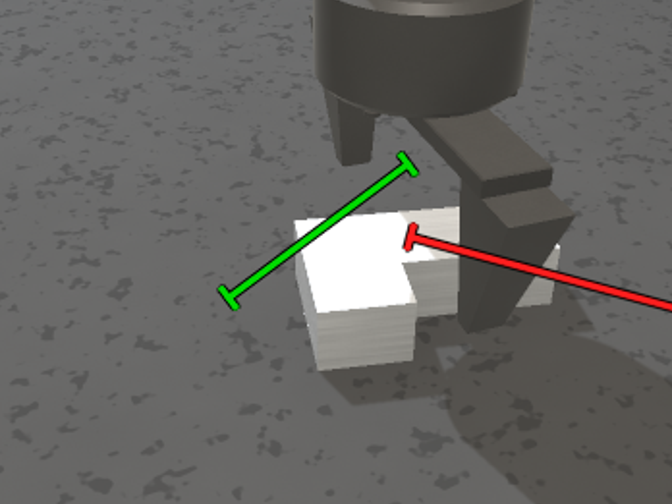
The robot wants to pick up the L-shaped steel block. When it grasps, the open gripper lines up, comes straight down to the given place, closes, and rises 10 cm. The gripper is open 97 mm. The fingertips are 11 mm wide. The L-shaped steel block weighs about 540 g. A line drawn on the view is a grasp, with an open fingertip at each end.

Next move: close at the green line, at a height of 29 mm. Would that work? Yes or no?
No
